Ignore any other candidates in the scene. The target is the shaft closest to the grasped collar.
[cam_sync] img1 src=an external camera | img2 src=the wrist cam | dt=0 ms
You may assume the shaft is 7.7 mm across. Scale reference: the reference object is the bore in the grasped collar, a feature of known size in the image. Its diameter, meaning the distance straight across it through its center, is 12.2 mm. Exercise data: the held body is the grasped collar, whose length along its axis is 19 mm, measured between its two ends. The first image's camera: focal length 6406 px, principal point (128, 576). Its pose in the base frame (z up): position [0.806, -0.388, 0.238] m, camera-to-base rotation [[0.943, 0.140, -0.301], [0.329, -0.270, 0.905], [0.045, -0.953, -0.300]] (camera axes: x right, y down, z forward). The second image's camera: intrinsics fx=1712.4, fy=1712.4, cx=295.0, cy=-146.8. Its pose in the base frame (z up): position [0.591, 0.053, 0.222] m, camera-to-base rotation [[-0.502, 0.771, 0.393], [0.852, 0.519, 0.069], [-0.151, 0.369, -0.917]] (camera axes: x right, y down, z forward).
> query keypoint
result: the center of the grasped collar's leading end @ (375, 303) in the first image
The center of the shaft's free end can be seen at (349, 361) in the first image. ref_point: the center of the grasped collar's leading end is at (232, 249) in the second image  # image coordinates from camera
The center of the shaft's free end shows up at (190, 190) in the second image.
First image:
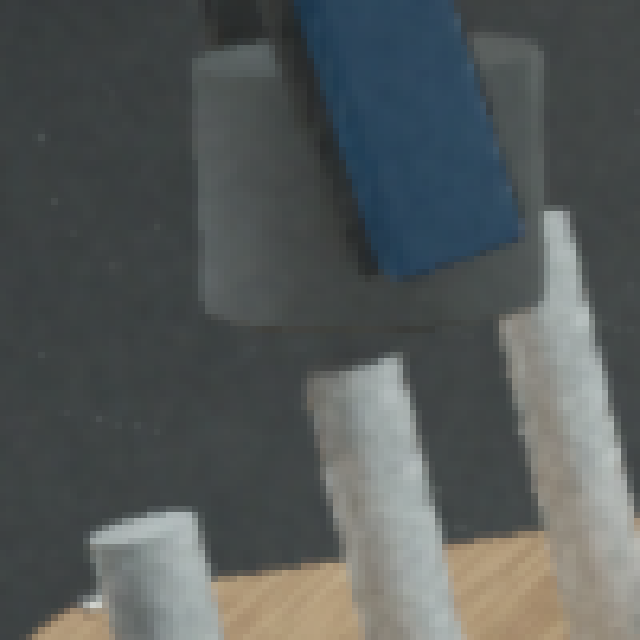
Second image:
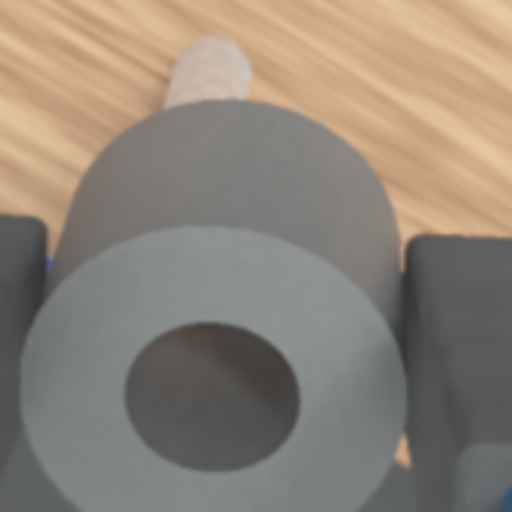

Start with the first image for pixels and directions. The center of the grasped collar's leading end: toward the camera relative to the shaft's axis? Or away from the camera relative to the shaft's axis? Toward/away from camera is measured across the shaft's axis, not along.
away

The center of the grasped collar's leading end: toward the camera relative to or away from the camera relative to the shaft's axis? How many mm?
away, 4.2 mm

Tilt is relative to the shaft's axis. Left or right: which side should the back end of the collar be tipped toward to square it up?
Left

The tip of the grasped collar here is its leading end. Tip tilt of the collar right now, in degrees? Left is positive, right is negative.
+10.4°

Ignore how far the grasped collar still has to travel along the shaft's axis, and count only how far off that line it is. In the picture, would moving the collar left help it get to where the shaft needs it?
Yes

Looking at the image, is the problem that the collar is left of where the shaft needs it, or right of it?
It's right of it.
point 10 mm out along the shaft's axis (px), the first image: (321, 237)
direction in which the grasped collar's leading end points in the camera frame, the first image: [0.05, 0.98, 0.21]
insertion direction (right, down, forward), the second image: [0.00, -0.13, 0.99]
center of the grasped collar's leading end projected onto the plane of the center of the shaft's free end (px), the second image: (234, 234)
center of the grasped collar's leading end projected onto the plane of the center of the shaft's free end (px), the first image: (384, 343)

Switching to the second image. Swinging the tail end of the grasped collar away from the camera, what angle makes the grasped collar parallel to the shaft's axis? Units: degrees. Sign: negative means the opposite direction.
-10.4
